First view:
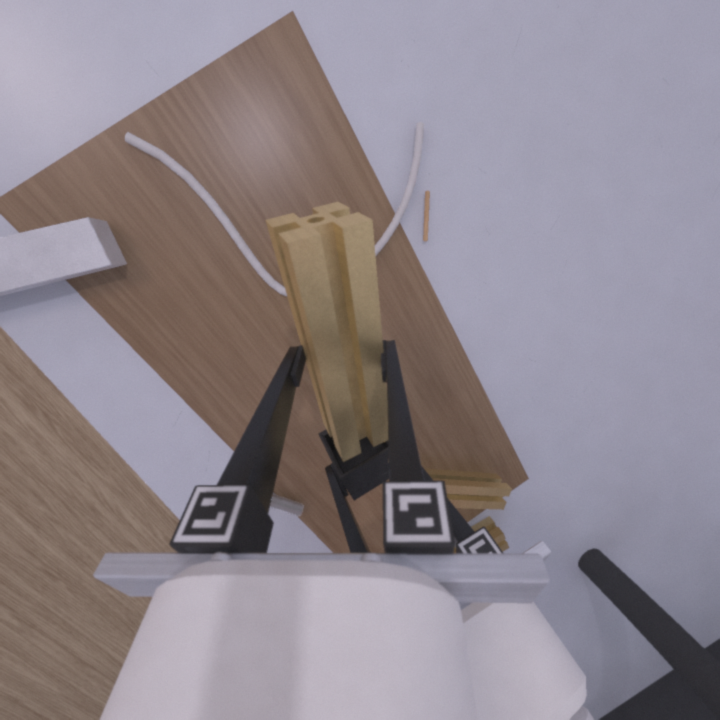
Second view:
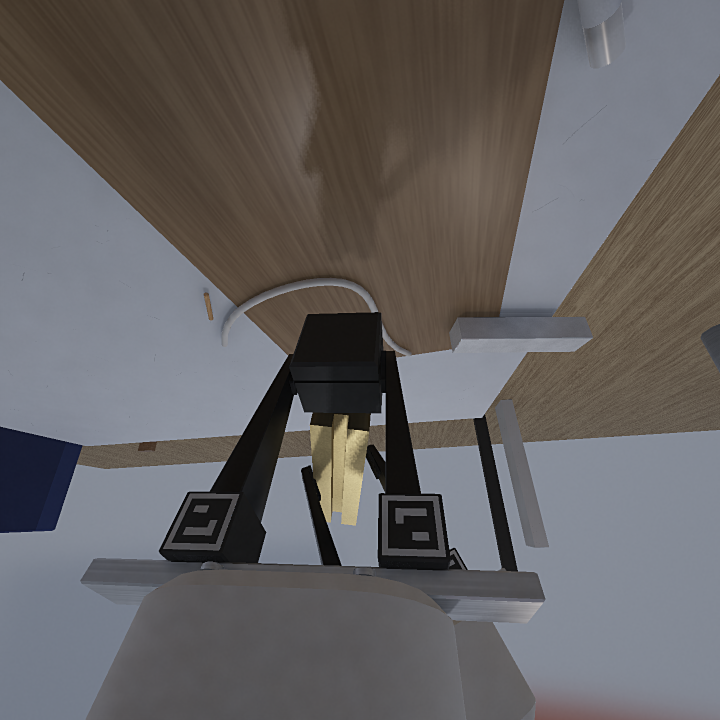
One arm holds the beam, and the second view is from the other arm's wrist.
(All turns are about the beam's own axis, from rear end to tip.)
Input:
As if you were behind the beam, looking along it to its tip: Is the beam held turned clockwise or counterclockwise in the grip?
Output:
counterclockwise
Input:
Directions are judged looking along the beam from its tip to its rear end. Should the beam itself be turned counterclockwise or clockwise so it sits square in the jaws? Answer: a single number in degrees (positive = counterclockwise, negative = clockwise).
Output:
+28
